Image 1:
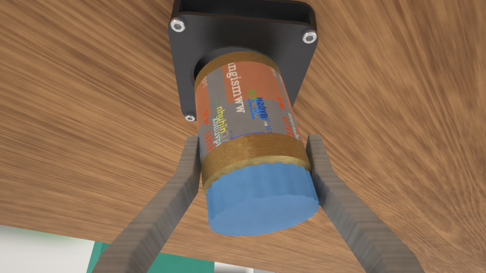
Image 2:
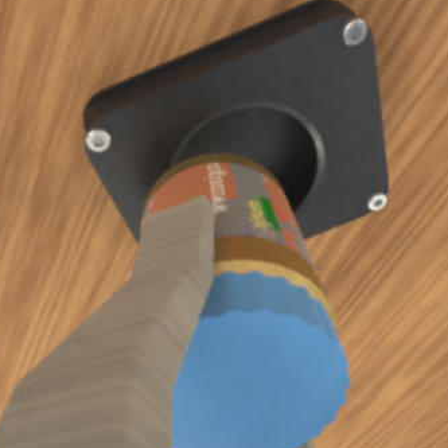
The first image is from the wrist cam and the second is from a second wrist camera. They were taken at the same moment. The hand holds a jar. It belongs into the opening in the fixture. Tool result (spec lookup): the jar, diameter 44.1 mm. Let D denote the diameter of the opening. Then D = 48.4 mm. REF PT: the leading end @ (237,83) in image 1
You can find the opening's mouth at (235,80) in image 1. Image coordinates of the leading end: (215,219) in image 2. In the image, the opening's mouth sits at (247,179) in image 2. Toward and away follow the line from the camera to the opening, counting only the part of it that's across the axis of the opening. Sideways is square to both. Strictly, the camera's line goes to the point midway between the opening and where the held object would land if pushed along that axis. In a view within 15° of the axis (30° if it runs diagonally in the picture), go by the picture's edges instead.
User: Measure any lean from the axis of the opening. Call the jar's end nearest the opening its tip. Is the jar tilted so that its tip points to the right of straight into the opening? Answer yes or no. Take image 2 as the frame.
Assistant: yes

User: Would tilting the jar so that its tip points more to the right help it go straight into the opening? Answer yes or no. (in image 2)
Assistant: no

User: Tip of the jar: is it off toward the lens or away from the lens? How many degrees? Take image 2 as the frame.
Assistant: Away from the lens, 10°

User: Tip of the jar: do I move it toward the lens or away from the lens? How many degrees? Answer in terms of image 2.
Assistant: Toward the lens, 10°
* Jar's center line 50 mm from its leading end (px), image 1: (255,169)
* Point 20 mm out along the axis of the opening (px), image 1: (234,108)
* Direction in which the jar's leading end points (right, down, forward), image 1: [-0.15, -0.81, 0.56]
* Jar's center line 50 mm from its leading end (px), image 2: (231,325)
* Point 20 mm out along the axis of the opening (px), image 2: (265,215)
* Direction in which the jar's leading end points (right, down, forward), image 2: [-0.07, -0.56, 0.83]
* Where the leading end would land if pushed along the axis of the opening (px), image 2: (206,194)
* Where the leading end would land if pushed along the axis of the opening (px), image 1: (238,63)

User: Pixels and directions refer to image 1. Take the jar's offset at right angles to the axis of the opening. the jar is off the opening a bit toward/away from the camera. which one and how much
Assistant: toward, 14 mm

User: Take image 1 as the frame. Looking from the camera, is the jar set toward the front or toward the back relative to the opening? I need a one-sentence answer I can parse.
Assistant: It is set toward the front.

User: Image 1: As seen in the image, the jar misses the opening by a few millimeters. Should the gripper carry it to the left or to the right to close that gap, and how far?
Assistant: To the left, 1 mm

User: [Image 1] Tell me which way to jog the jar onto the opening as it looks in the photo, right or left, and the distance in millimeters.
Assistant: Left, 1 millimeter
